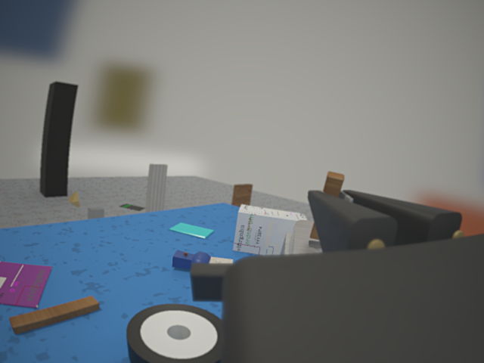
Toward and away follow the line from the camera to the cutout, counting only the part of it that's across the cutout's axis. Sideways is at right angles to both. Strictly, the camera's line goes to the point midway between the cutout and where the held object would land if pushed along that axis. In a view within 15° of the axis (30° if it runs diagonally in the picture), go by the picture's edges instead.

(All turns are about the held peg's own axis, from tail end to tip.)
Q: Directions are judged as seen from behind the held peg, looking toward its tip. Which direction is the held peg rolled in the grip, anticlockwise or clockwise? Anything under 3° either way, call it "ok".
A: clockwise
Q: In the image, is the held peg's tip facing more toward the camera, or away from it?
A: away
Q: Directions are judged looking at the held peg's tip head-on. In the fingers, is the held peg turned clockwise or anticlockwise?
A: anticlockwise
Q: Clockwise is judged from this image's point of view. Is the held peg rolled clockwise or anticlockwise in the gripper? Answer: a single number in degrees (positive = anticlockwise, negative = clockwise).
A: -20
